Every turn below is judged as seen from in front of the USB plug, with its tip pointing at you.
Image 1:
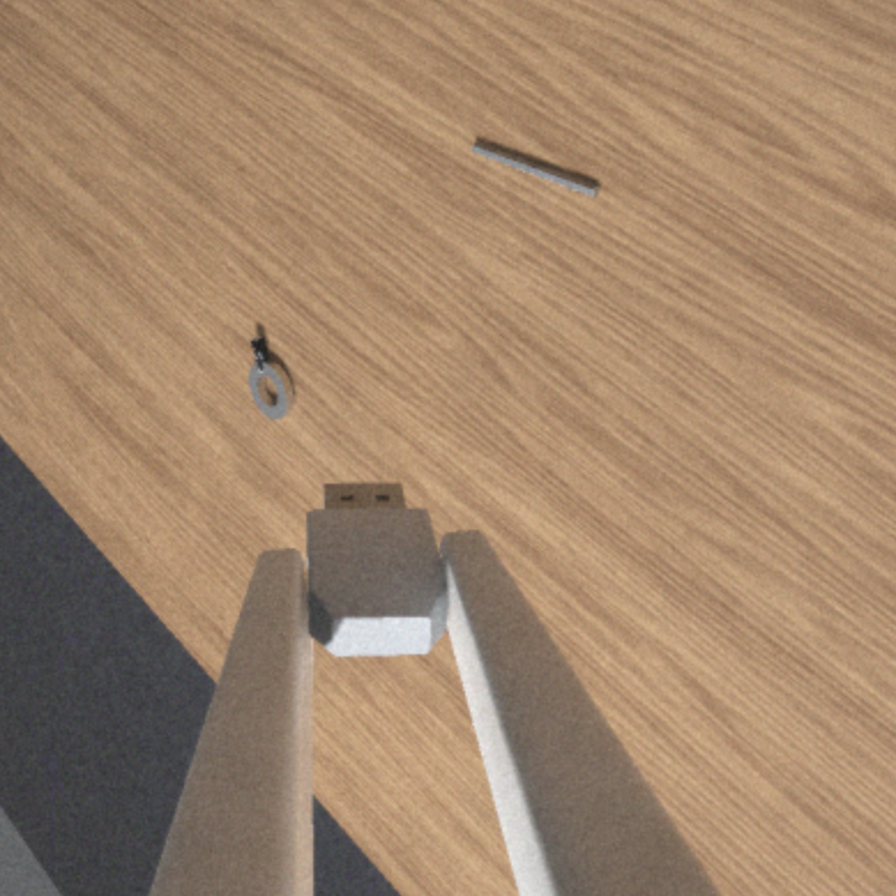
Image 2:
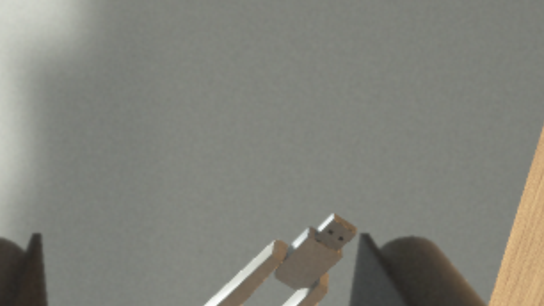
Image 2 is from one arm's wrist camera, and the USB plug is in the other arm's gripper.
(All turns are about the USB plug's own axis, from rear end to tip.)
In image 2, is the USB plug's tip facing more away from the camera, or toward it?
toward
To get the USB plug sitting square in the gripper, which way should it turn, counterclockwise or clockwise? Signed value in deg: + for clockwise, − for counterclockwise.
5.2
